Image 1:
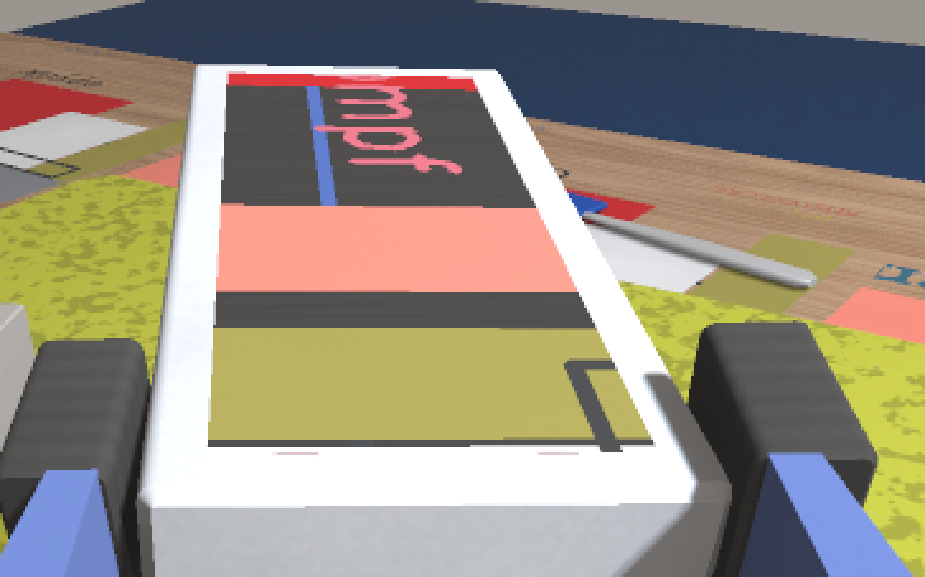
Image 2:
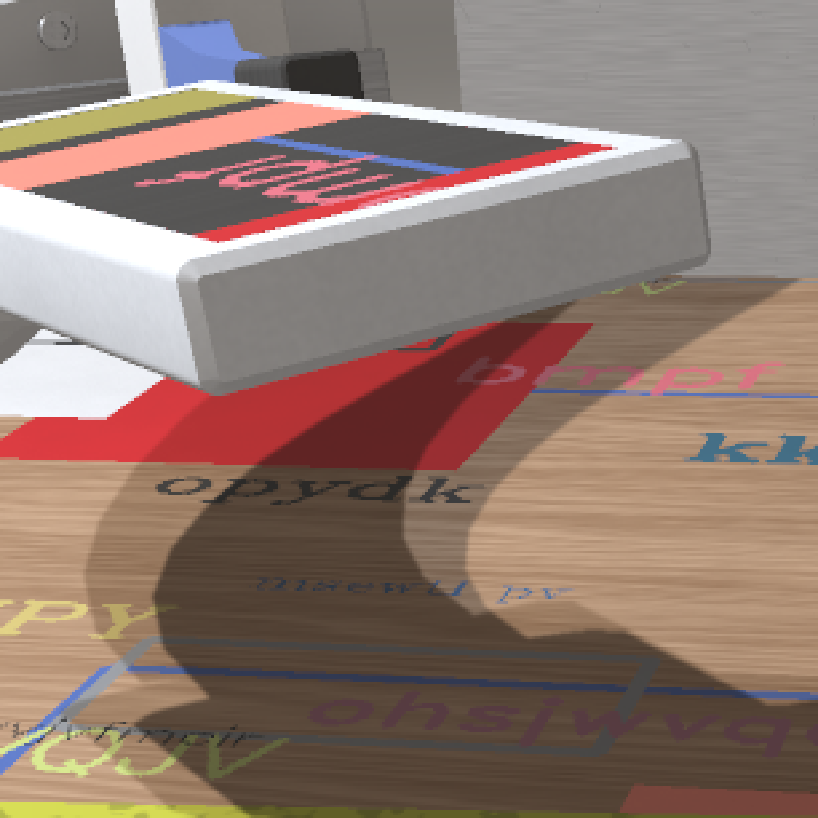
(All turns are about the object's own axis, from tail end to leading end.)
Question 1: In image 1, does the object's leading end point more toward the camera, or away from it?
Away
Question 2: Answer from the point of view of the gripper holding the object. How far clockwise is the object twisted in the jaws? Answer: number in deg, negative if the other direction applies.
4.2
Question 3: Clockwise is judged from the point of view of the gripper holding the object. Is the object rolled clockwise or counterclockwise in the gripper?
Clockwise
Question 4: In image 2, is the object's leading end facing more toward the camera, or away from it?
Toward
